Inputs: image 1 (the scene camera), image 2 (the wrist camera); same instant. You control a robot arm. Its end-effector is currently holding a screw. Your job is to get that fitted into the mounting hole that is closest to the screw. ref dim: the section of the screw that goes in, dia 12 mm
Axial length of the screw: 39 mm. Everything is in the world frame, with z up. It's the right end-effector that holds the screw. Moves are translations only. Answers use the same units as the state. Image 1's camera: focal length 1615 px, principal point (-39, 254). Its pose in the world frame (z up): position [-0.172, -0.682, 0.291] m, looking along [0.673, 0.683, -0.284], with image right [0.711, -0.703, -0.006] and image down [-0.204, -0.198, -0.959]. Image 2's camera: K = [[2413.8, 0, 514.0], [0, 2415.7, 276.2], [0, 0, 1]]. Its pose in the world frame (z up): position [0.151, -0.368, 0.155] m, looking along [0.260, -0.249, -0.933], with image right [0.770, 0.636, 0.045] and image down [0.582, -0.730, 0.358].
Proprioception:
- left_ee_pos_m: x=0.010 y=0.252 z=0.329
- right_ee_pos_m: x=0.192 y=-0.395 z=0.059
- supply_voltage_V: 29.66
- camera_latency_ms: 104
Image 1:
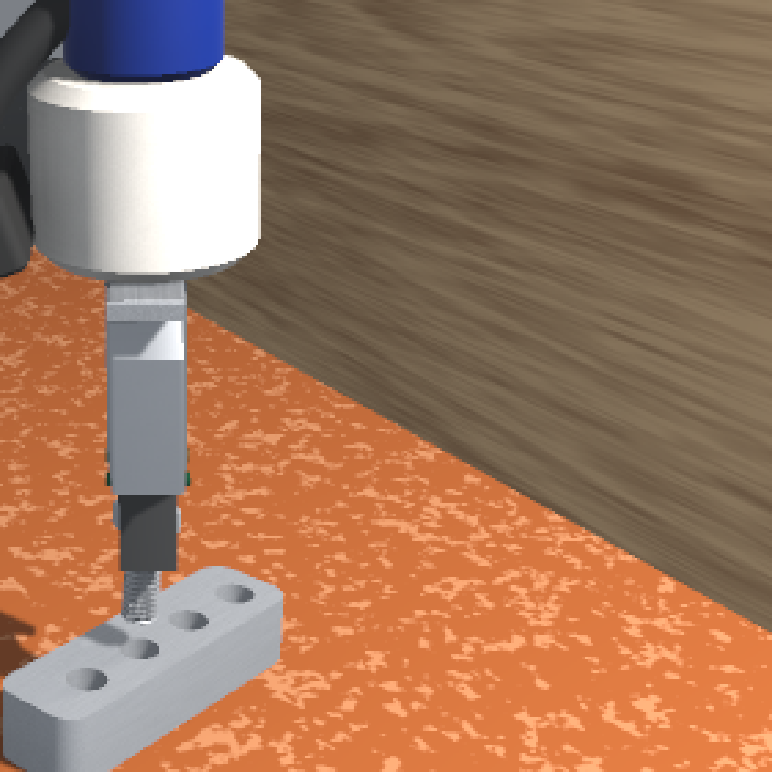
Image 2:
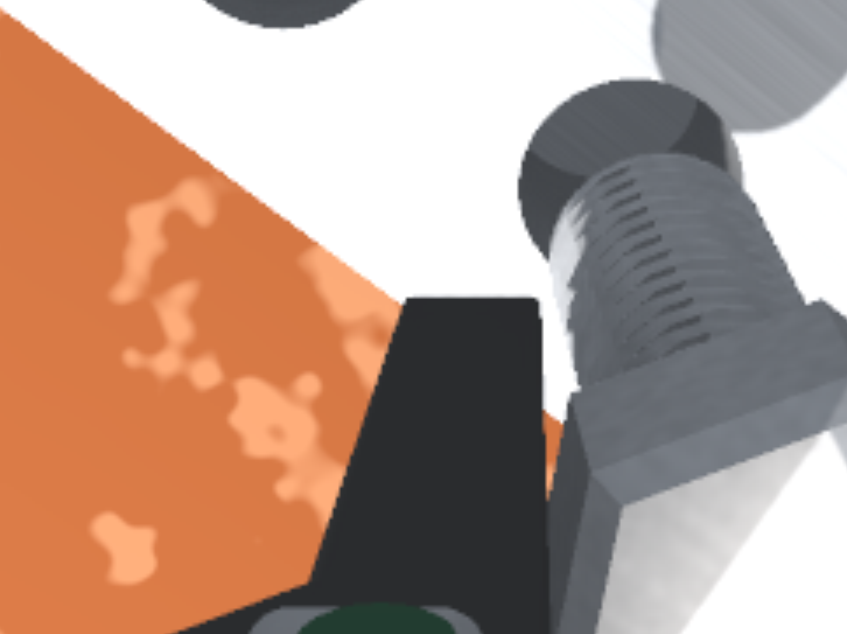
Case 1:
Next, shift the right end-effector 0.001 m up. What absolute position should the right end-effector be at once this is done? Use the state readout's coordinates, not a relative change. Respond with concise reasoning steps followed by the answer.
Now at x=0.192 y=-0.395 z=0.059
Move by x=0.000 y=0.000 z=0.001
x: 0.192 + 0.000 = 0.192
y: -0.395 + 0.000 = -0.395
z: 0.059 + 0.001 = 0.060
So: x=0.192 y=-0.395 z=0.060
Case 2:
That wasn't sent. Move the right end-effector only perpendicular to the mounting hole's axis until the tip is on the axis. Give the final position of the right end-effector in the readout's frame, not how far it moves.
x=0.192 y=-0.395 z=0.059
